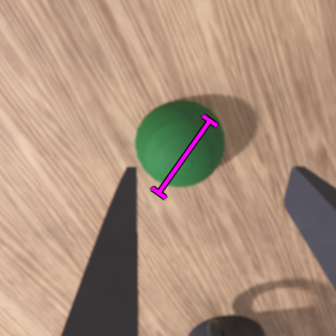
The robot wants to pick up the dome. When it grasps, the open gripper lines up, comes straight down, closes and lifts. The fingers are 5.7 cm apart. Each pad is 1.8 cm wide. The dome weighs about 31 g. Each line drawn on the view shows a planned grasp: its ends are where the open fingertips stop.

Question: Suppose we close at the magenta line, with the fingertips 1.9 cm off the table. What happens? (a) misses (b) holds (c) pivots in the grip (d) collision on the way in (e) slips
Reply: e
